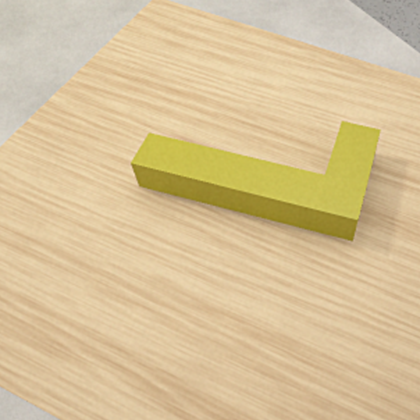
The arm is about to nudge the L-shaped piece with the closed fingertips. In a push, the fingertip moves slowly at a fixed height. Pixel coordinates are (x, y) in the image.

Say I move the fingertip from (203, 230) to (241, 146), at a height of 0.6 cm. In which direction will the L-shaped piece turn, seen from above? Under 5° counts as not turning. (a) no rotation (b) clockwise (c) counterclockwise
b
